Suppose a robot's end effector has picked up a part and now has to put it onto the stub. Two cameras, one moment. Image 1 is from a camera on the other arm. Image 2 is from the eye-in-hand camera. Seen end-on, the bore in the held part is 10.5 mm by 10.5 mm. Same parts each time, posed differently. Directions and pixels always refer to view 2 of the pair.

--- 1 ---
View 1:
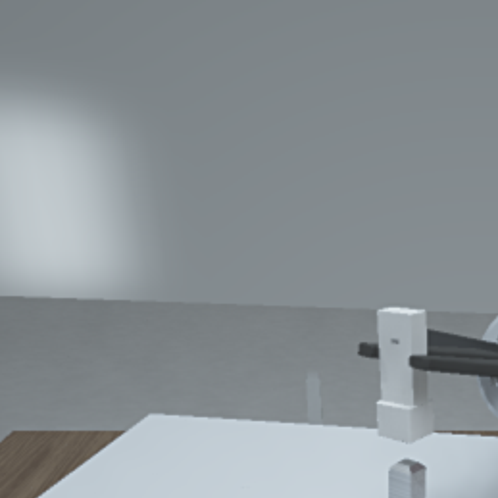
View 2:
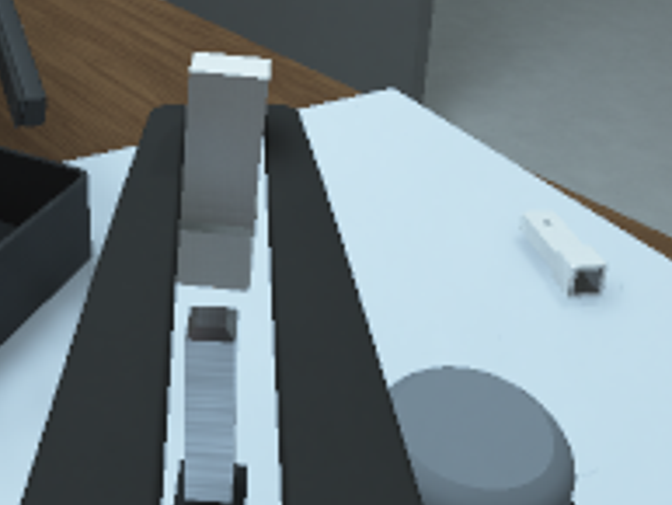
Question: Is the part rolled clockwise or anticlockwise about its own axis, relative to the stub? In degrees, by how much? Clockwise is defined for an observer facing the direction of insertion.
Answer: 0 deg

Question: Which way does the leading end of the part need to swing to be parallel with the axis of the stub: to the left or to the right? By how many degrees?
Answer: right, 4 deg

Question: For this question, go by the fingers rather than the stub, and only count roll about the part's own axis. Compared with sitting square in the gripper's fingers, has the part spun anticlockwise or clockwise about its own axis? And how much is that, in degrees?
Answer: clockwise, 4 deg

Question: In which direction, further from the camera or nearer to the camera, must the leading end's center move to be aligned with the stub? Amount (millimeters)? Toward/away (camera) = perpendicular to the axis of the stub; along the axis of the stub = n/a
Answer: nearer, 1.4 mm

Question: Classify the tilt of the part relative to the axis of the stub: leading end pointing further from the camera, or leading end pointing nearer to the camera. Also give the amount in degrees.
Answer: 0 deg

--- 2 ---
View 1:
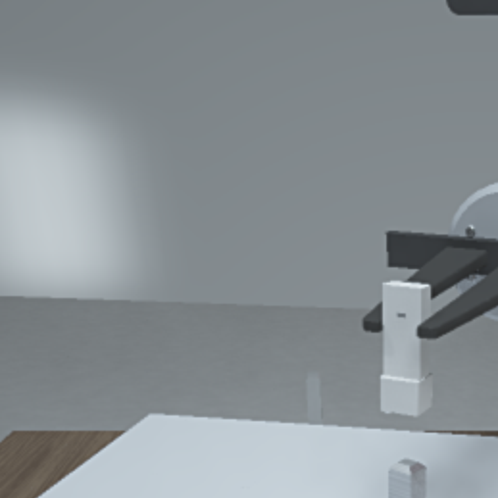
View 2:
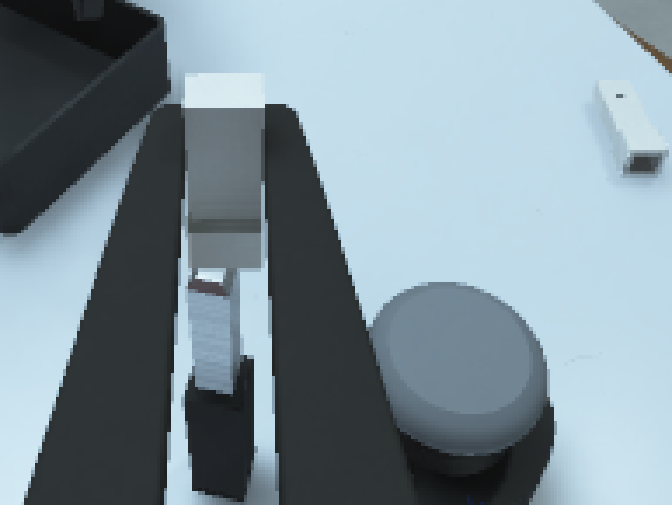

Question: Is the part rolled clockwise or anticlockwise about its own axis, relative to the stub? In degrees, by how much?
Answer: anticlockwise, 13 deg

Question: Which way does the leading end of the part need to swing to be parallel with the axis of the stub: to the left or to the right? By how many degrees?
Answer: right, 1 deg

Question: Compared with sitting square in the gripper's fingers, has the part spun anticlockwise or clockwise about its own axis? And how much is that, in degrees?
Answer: 0 deg

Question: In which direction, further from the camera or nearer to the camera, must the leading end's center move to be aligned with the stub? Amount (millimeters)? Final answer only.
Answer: further, 6.0 mm

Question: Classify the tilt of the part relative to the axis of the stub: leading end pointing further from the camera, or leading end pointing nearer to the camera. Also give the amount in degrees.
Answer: 0 deg

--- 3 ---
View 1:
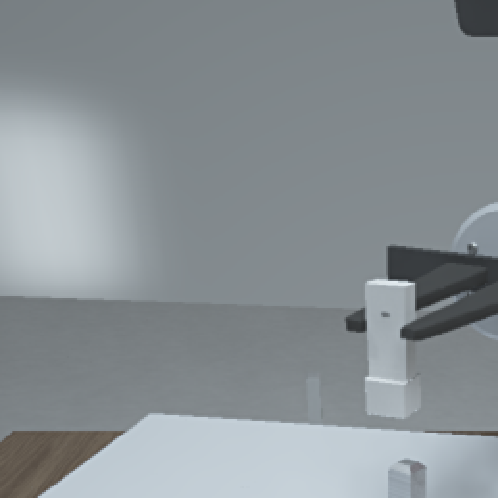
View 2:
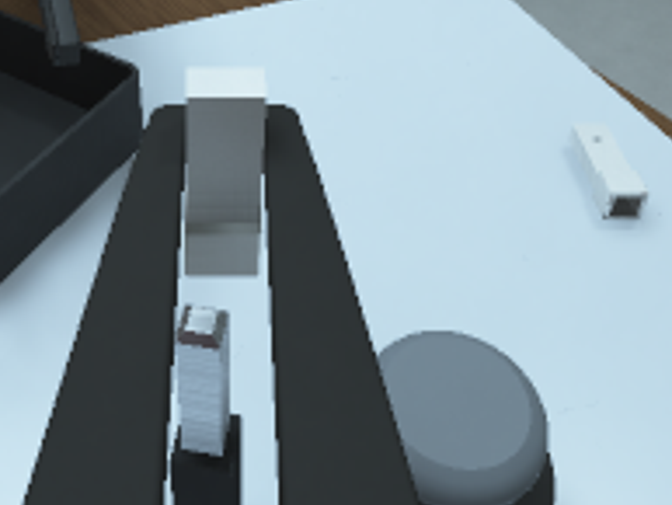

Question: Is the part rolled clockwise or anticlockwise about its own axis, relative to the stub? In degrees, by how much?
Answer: anticlockwise, 12 deg

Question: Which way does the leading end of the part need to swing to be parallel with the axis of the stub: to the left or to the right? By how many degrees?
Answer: right, 2 deg

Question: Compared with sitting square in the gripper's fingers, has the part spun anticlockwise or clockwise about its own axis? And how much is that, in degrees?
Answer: anticlockwise, 1 deg

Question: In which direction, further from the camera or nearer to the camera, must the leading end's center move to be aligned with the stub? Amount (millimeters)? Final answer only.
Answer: nearer, 2.5 mm

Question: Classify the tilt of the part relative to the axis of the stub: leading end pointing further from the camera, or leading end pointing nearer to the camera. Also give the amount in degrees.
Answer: nearer, 1 deg
